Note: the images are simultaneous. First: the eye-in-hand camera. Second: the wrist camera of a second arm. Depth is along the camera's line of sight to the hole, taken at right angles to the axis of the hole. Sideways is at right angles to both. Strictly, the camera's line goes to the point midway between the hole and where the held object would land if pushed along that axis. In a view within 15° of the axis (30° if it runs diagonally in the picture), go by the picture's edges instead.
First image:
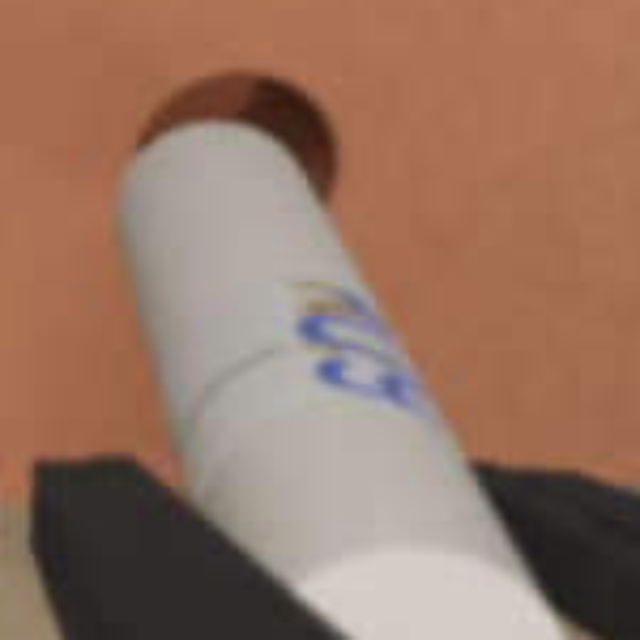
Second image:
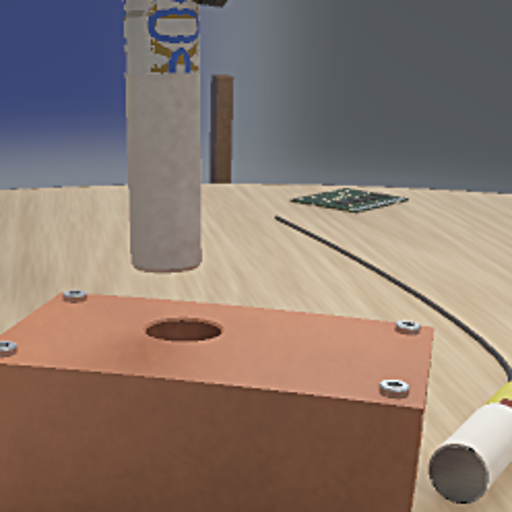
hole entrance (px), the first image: (236, 169)
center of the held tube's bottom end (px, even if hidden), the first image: (210, 209)
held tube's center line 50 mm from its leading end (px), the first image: (312, 460)
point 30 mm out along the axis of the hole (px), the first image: (308, 296)
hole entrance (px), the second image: (183, 329)
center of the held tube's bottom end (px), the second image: (166, 266)
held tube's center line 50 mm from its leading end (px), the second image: (161, 17)
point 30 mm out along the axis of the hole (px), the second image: (185, 183)
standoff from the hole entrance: 12.7 mm
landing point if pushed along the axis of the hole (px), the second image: (166, 326)
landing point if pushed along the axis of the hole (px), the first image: (186, 161)

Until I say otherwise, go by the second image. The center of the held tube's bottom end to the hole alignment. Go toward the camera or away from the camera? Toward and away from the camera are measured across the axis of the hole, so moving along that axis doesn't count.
toward

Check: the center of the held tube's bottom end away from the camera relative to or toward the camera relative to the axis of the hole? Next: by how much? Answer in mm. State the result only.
away, 2.0 mm

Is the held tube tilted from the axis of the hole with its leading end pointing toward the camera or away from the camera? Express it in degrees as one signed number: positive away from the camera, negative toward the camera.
-2

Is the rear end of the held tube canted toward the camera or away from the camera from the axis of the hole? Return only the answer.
away

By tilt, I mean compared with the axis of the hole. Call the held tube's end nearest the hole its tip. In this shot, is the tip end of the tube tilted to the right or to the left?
It's tilted to the right.

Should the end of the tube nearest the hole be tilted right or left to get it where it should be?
left

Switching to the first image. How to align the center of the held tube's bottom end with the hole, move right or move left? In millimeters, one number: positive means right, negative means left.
3.2

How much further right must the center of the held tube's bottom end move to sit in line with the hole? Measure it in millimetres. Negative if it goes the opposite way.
3.2
